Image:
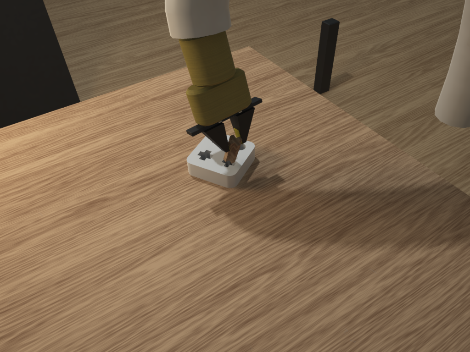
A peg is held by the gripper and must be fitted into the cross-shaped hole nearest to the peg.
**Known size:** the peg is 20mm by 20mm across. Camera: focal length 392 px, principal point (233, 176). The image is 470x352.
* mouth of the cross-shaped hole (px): (228, 162)
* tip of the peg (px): (229, 158)
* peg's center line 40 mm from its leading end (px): (234, 142)
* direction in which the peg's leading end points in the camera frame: [-0.19, 0.52, 0.83]
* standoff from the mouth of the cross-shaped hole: 10 mm
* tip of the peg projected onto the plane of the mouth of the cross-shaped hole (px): (230, 162)
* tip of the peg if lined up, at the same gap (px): (228, 157)

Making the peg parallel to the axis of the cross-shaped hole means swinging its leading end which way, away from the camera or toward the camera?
toward

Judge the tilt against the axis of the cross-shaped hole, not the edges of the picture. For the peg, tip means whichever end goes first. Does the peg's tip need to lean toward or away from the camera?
It needs to lean toward the camera.

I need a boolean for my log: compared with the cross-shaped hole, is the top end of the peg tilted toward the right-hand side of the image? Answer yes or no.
yes

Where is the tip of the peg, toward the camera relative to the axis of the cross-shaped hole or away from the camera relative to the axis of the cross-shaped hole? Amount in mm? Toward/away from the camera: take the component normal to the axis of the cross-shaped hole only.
Hard to tell from this view: somewhere between 3 mm toward and 7 mm away. A closer look or another angle would help.

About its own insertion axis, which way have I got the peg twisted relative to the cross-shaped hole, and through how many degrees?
Clockwise, through 29 degrees.

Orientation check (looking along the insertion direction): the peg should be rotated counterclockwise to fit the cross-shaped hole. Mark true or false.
True
